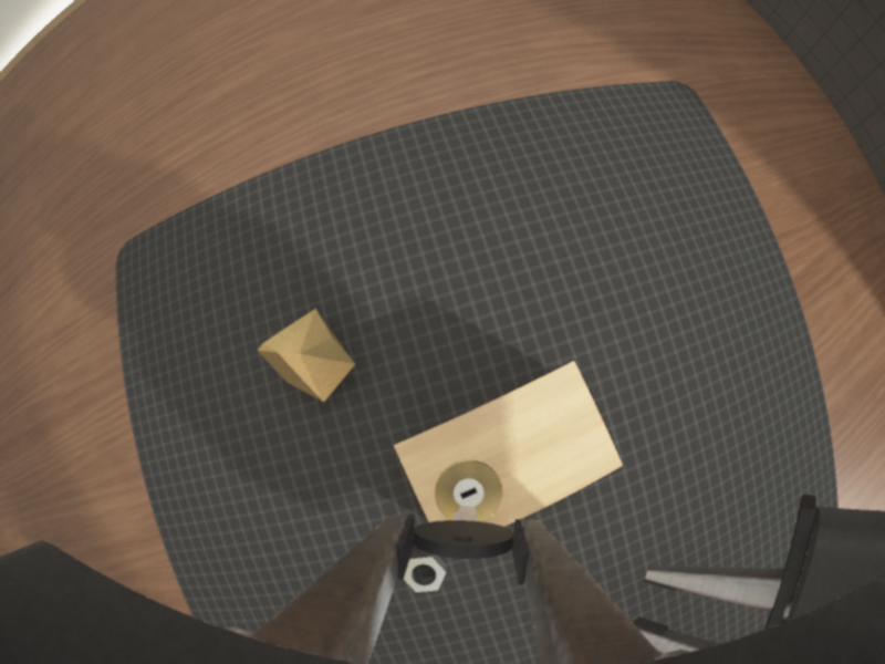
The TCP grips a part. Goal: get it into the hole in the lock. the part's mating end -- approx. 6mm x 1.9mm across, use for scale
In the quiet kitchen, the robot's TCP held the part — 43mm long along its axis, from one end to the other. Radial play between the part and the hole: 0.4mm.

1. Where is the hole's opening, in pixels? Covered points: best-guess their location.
[468, 493]
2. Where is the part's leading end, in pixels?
[465, 508]
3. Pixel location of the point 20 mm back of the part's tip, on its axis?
[464, 524]
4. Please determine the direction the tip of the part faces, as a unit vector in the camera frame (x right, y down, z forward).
[0.07, 0.23, 0.97]
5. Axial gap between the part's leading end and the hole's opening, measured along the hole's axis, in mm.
Can't tell exactly from nearly end-on: probably 35 to 53 mm. A look from the side would settle it.
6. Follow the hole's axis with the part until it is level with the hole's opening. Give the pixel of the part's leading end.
[466, 487]
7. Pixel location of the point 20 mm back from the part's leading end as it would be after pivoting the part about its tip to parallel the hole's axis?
[464, 524]
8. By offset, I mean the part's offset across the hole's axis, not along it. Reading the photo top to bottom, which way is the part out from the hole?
Toward the top
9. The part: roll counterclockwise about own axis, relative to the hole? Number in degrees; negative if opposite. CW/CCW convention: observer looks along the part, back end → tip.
-27
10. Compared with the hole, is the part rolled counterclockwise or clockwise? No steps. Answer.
clockwise
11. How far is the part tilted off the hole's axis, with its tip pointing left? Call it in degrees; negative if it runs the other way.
0
